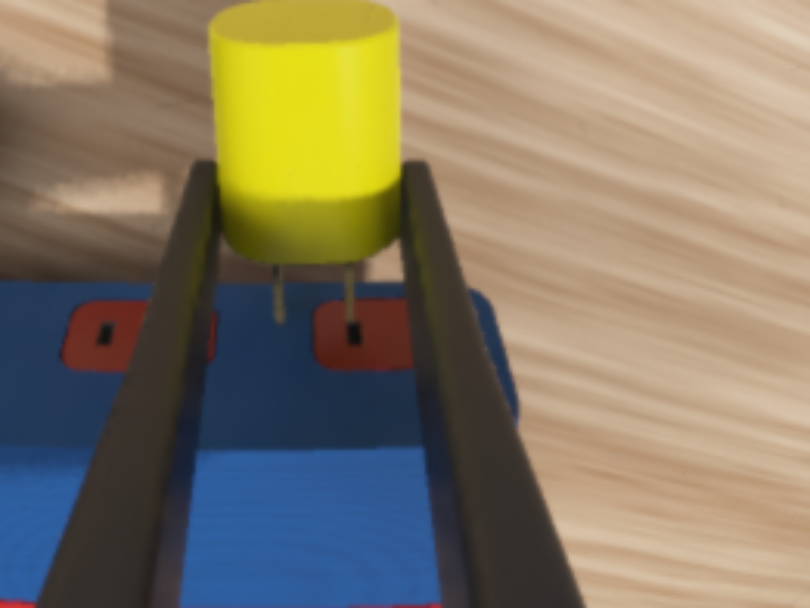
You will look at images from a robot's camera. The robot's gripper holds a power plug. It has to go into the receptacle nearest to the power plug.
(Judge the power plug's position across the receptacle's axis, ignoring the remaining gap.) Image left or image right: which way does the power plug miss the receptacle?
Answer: Image left

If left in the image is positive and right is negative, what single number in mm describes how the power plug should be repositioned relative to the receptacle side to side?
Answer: -13.6 mm

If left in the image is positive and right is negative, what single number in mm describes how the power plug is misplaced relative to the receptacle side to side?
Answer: +13.6 mm

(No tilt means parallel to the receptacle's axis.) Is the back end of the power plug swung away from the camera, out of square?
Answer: Yes

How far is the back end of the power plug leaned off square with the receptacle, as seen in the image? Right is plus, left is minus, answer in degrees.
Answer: -2°

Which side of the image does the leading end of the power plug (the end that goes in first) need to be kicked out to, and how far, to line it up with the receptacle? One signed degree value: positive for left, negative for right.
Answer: 2°

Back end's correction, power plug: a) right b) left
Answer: a

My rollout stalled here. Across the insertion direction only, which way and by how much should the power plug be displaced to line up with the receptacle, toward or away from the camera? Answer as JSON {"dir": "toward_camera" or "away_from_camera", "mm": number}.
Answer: {"dir": "toward_camera", "mm": 4.4}

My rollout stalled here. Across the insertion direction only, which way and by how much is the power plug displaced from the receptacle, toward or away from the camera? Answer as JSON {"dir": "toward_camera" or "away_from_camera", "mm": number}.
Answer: {"dir": "away_from_camera", "mm": 4.4}

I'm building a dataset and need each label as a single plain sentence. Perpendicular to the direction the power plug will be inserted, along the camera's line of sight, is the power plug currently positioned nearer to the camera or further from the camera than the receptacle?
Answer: It is positioned further from the camera.
